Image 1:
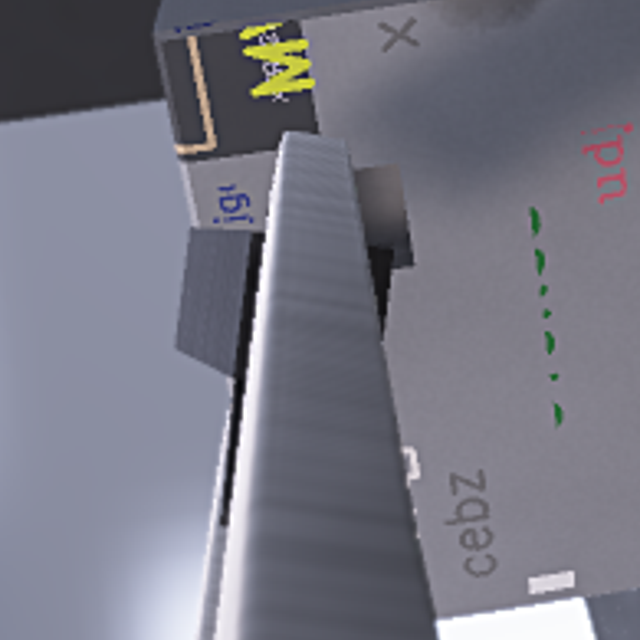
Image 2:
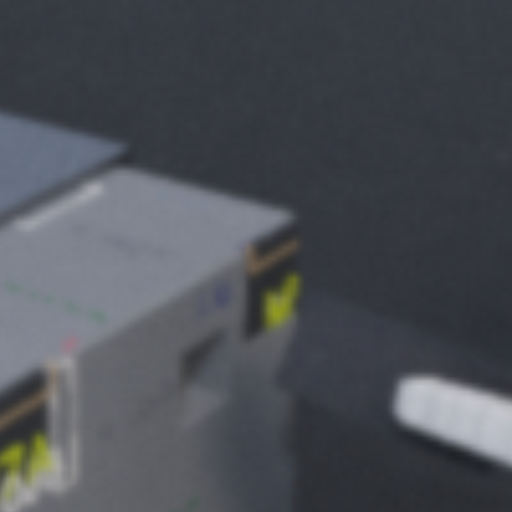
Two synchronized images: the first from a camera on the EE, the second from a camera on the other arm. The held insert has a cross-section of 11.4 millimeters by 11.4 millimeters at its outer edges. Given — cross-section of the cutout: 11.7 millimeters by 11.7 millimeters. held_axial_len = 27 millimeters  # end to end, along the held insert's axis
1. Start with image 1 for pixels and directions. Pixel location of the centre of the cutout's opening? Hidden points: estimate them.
(349, 224)
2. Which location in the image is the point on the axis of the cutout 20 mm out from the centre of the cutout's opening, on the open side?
(355, 321)
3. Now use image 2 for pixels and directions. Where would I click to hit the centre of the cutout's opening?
(205, 377)
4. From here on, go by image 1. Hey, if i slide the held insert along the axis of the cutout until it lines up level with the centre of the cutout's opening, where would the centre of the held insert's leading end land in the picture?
(246, 236)
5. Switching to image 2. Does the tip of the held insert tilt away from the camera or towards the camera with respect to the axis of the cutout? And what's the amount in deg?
29° towards
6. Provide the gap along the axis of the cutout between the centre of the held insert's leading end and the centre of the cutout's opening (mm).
13
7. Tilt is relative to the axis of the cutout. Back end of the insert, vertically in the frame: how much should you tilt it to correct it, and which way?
3°, up
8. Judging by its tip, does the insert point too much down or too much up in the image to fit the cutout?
up
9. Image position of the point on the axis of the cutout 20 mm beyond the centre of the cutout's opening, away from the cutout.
(339, 426)
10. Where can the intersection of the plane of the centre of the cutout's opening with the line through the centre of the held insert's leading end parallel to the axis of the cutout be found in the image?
(206, 308)
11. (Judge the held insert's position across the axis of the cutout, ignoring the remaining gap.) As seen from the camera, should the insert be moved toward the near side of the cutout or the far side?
far
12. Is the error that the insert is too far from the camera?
No
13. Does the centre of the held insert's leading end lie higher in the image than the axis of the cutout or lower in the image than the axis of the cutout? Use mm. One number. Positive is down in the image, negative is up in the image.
-9
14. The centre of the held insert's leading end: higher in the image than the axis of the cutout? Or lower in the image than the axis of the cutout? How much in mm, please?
9 mm higher
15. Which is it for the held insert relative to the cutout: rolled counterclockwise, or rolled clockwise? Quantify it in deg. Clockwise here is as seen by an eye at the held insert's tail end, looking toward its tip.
20° clockwise
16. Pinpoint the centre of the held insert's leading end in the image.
(291, 335)
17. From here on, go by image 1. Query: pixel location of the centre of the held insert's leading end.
(242, 295)
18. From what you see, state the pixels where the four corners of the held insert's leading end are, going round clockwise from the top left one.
(189, 226), (308, 243), (293, 362), (174, 348)
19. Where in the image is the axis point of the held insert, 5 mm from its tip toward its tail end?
(253, 298)
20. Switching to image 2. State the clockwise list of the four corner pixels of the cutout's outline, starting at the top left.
(179, 355), (230, 323), (230, 399), (179, 432)
